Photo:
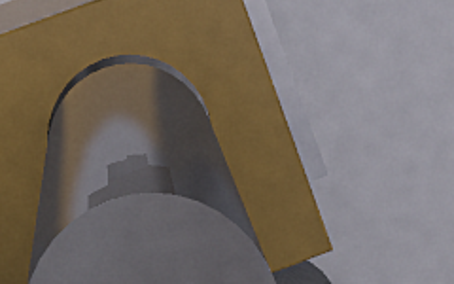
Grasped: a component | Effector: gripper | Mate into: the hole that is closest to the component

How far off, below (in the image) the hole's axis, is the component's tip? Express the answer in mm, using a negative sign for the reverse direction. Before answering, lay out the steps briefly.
Leading end at (130, 147), hole at (130, 139)
Gap along the axis ≈ 4.5 mm
Pushed straight in, it lands at (129, 139)
Its miss has a component of 0.2 px toward the top of the picture
Scale that way ≈ 7.11 px/mm
Offset = 0.2 / 7.11 = 0.0 mm
Answer: 0.0
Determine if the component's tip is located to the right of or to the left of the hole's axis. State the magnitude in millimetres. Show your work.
Leading end at (130, 147), hole at (130, 139)
Gap along the axis ≈ 4.5 mm
Pushed straight in, it lands at (129, 139)
Its miss has a component of 0.2 px to the left
Scale that way ≈ 6.86 px/mm
Offset = 0.2 / 6.86 = 0.0 mm
Answer: 0.0 mm
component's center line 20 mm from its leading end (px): (135, 189)
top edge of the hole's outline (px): (129, 54)
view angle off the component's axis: 14°
